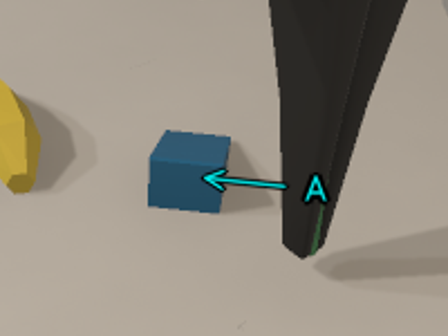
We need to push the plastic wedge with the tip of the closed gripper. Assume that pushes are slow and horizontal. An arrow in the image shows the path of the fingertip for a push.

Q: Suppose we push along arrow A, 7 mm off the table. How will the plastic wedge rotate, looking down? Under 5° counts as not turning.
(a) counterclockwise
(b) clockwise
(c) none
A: b
